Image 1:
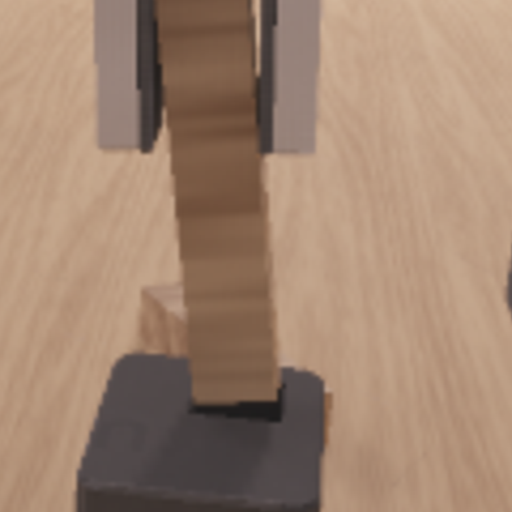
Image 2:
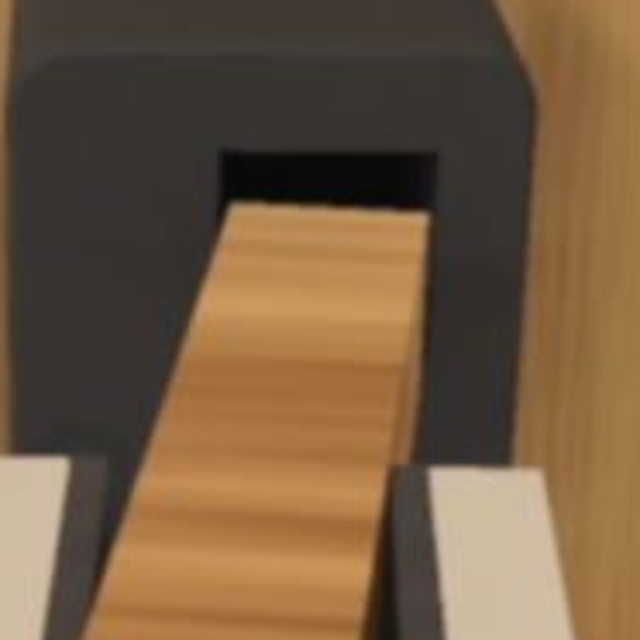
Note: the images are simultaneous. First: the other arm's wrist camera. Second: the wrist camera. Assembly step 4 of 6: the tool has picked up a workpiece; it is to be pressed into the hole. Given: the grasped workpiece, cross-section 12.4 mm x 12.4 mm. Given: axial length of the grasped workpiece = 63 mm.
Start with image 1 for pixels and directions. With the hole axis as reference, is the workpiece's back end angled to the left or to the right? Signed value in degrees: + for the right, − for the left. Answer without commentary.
-8.9
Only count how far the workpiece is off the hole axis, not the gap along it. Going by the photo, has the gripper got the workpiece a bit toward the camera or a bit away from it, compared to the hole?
A bit toward the camera, 1.9 mm.
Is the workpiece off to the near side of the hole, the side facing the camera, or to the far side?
near
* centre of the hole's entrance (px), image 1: (237, 397)
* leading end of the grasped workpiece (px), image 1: (237, 384)
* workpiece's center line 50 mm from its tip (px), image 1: (210, 61)
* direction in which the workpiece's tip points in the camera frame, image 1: [0.10, 0.92, 0.37]
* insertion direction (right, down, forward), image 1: [-0.05, 0.92, 0.38]
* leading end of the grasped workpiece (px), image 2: (326, 302)
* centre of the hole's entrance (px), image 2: (325, 256)
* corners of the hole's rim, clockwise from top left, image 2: (218, 150), (439, 151), (428, 359), (214, 359)
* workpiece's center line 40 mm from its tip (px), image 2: (264, 566)
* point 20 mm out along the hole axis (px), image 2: (350, 370)
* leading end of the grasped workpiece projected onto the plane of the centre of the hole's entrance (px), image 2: (322, 285)
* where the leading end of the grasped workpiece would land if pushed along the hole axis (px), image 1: (236, 403)
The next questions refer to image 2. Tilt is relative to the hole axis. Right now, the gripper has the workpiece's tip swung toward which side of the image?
Right
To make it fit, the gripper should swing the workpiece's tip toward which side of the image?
Left
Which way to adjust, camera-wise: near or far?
Near.
